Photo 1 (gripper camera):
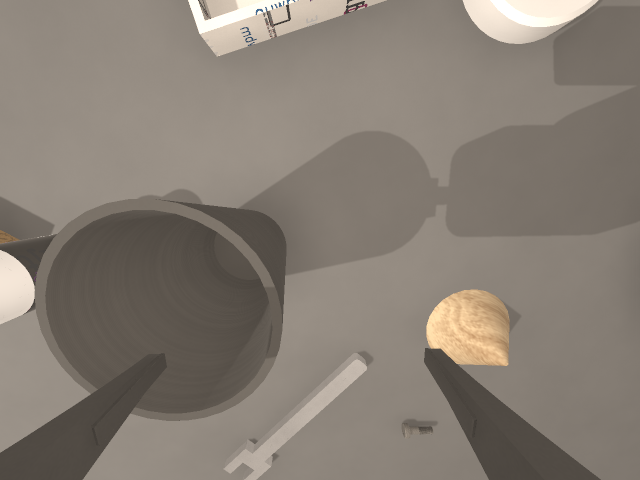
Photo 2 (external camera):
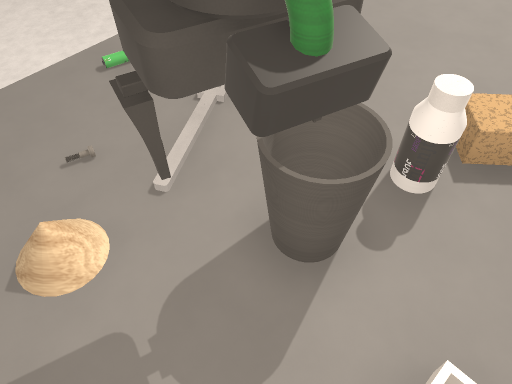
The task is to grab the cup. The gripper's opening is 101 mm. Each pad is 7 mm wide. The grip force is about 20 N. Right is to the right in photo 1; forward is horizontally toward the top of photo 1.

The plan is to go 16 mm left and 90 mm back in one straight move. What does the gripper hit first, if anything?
The cup
